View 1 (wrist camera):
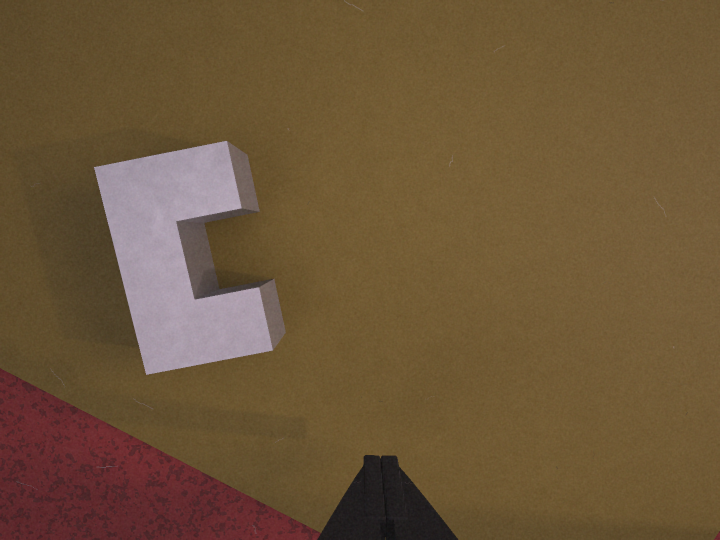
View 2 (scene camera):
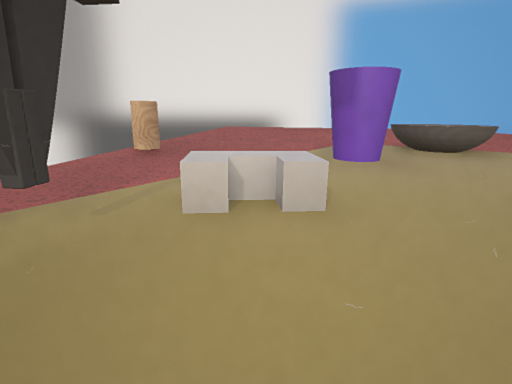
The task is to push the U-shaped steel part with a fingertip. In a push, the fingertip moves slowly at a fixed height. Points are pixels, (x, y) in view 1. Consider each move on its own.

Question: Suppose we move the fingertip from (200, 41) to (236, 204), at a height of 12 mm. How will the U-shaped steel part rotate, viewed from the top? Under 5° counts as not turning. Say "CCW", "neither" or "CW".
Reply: CW

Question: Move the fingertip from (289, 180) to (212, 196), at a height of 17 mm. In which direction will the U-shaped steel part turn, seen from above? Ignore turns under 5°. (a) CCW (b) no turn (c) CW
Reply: a

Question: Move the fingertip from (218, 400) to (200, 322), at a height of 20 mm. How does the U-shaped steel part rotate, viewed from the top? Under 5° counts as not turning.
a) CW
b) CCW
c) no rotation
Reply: c

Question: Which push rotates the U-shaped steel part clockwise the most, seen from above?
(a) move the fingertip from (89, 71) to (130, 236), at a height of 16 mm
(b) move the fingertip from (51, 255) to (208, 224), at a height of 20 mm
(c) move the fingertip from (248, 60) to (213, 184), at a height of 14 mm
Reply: (b)

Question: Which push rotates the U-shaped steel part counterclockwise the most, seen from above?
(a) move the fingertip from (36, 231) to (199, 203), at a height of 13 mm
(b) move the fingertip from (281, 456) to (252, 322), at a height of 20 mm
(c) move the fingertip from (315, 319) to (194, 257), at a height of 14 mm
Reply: (b)
